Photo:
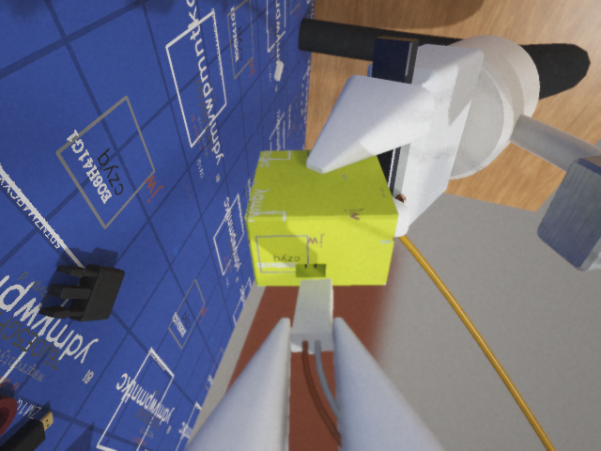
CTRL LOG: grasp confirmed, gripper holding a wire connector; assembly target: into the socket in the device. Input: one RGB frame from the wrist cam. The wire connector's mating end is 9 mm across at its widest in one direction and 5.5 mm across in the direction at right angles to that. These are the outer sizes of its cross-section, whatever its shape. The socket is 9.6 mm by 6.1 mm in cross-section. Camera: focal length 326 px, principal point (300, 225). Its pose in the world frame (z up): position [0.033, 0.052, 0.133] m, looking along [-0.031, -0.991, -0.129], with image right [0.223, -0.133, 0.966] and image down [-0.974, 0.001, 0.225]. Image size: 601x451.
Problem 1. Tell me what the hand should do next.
Tilt the wire connector's back end 5° to the right and 11° further from the camera, pivoting on its tip. Twist it 7° clockwise, as seen from its back end. Shift the wire connector 1.8 mm to the left. Then push it straight in.
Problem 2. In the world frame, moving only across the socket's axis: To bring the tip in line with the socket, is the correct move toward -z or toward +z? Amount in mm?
1.7 mm -z
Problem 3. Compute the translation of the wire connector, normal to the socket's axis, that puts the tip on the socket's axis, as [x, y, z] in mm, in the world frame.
[-0.7, 0.0, -1.7]
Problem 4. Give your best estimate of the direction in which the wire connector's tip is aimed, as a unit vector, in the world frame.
[0.44, -0.89, -0.11]
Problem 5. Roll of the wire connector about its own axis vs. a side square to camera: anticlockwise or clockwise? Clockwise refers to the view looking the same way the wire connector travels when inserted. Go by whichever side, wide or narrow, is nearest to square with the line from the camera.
anticlockwise
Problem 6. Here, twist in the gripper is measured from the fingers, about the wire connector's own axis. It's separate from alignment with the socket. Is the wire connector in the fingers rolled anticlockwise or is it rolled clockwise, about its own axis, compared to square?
anticlockwise
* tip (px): (317, 286)
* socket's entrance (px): (310, 270)
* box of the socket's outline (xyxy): [294, 263, 326, 277]
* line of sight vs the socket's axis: 46°
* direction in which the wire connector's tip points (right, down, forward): [0.11, -0.46, 0.88]
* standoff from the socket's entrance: 6.7 mm
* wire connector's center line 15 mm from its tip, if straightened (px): (318, 330)
